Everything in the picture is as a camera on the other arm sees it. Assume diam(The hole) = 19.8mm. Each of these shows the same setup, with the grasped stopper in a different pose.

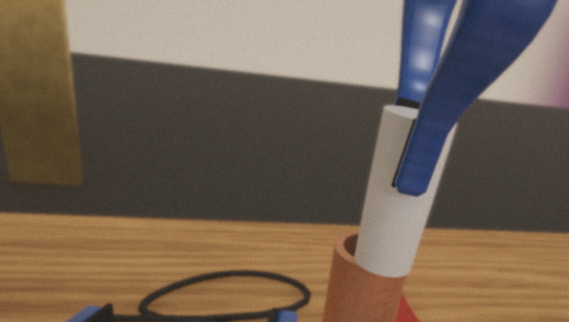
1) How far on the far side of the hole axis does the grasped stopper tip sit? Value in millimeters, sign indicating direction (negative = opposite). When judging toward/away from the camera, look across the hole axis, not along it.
-9.9
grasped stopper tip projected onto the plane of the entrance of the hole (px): [381, 265]
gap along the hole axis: 1.0 mm

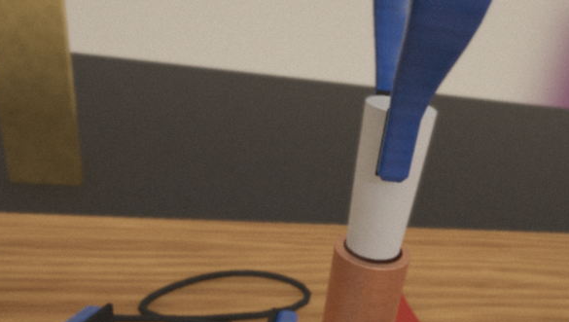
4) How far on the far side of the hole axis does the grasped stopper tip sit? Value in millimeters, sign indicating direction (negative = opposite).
-0.1
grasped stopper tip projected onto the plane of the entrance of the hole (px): [372, 248]
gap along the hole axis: 1.1 mm

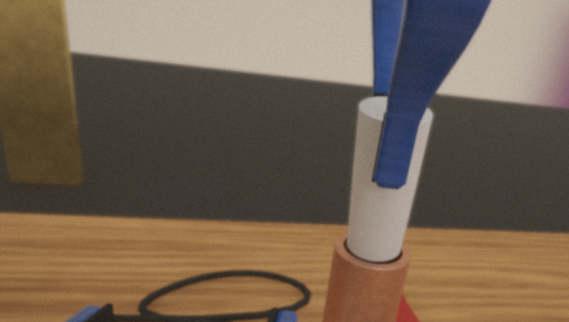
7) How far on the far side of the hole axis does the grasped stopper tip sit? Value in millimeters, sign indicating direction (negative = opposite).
0.0
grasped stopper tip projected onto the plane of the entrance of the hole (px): [373, 248]
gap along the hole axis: 1.2 mm

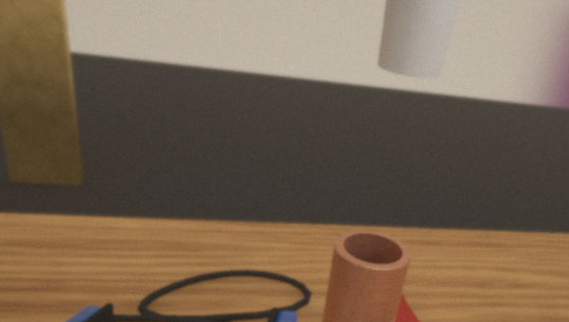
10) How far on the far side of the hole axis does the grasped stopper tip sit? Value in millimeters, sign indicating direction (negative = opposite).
2.0
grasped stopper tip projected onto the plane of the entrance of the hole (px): [372, 245]
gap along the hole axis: 56.7 mm

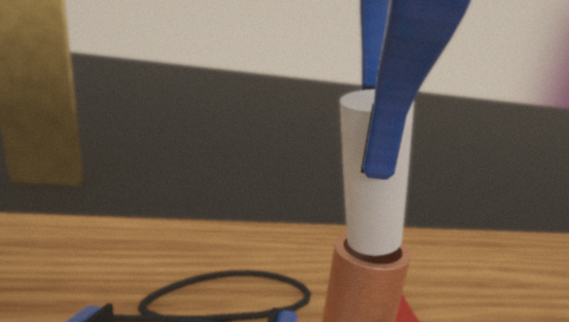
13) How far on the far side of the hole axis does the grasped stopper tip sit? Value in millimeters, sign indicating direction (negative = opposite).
0.1
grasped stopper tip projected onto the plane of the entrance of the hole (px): [372, 247]
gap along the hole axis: 3.0 mm

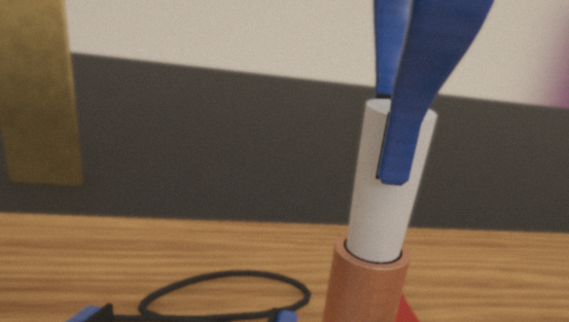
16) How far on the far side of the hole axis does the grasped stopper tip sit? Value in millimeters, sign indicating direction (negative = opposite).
0.0
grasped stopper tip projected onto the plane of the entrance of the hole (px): [373, 248]
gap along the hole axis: 0.2 mm

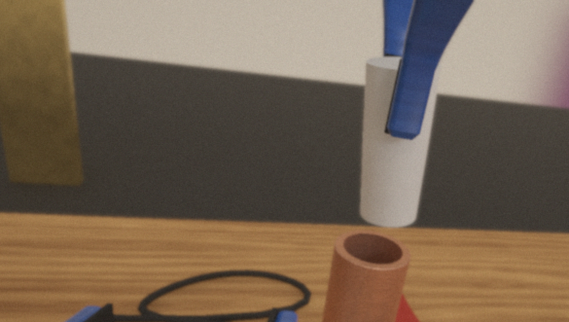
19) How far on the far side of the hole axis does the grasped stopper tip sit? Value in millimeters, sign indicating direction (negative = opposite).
0.6
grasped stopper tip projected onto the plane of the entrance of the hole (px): [380, 248]
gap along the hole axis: 12.7 mm

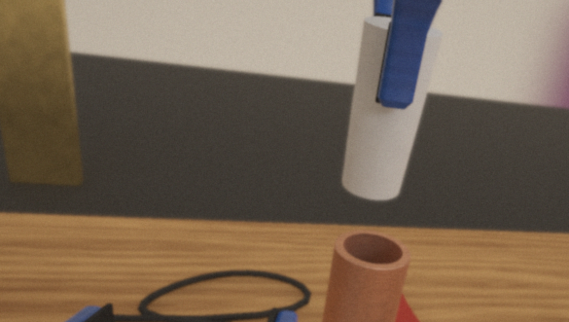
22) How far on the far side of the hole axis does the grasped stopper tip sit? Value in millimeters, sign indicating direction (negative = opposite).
-2.2
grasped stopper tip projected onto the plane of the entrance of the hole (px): [358, 248]
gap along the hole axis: 22.2 mm
